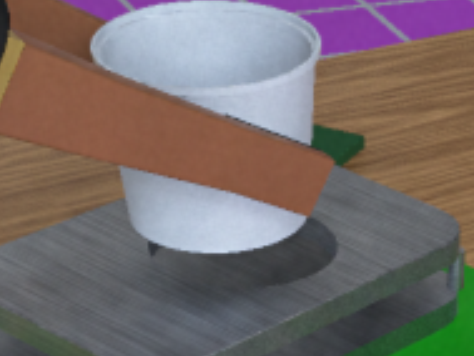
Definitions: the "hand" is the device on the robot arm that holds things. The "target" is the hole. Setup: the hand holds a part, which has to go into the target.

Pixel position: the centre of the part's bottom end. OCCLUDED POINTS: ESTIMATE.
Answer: (219, 211)
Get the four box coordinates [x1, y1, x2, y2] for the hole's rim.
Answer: [148, 203, 337, 287]
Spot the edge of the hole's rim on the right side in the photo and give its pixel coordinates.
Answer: (337, 244)
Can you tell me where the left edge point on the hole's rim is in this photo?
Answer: (147, 243)
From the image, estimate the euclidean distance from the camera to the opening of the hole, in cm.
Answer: 62.8 cm
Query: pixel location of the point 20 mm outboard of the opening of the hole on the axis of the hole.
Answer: (242, 178)
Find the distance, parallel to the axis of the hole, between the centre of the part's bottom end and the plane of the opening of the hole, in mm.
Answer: 11.6 mm
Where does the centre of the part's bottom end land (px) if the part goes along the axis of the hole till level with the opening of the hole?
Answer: (220, 249)
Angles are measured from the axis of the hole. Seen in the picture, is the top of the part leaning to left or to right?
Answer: left
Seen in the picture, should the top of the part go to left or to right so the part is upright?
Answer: right
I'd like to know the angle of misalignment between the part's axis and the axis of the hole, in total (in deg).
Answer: 3
